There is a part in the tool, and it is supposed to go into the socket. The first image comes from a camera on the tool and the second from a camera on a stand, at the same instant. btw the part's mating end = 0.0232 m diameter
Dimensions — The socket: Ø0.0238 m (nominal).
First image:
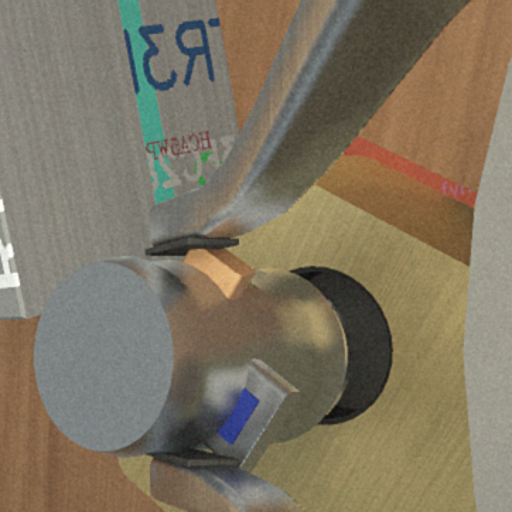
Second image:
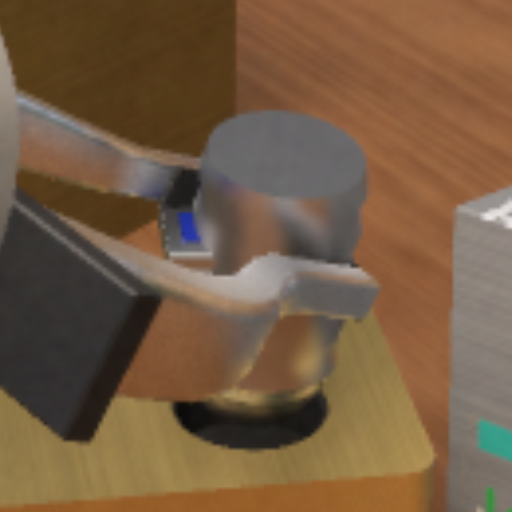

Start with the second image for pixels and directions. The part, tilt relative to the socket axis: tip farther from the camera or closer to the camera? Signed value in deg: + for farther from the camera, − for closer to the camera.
5.3

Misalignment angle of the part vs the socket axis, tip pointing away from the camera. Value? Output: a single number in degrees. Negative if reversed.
5.3

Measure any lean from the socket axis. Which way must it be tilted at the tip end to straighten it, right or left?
right

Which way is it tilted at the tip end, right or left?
left

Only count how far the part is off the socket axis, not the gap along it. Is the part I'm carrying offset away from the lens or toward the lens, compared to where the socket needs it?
It's offset away from the lens.

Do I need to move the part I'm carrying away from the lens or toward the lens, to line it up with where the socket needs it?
I need to move it toward the lens.
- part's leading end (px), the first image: [302, 355]
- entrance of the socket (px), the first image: [314, 346]
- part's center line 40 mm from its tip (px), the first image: [133, 356]
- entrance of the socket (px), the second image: [250, 406]
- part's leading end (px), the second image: [250, 393]
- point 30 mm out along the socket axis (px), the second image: [255, 245]
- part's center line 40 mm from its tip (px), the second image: [281, 190]
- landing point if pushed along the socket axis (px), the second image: [250, 399]
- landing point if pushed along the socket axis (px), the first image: [307, 354]

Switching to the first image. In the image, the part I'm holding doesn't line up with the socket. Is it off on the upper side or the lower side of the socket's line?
lower

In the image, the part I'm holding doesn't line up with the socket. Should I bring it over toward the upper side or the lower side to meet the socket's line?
upper
